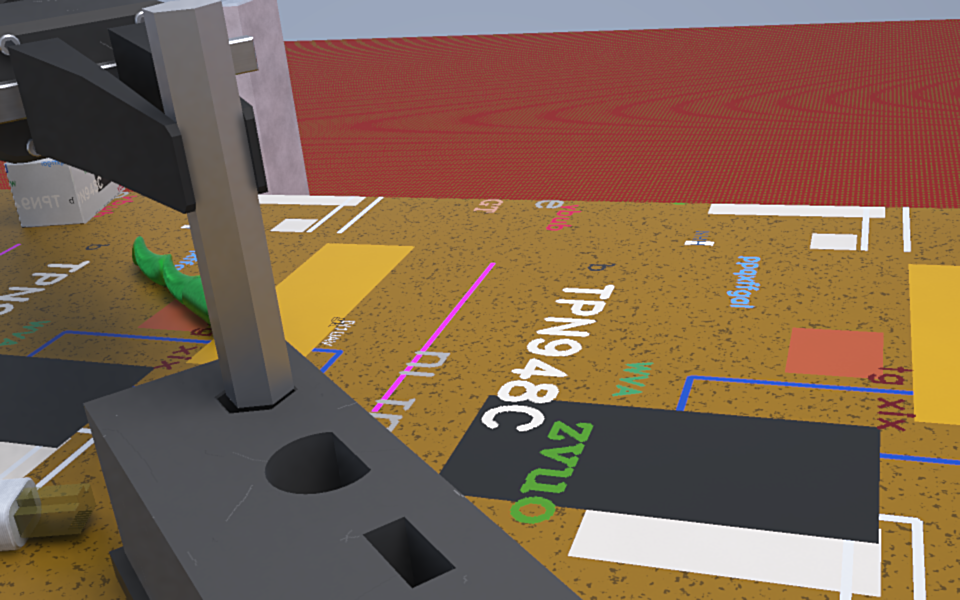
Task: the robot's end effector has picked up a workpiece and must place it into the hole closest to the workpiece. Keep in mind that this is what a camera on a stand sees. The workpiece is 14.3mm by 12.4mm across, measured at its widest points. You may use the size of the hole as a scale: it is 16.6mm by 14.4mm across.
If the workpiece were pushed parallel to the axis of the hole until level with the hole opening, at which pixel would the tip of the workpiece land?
(260, 392)

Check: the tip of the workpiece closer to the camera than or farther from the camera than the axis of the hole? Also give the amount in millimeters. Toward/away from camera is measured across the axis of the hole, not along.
0.2 mm farther

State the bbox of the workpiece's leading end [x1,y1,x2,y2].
[227, 376, 292, 407]

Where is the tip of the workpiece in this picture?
(260, 391)

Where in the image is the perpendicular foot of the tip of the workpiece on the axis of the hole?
(255, 392)

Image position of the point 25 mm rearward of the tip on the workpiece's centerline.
(237, 281)

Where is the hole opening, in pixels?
(255, 393)

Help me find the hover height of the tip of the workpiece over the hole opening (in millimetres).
0.2
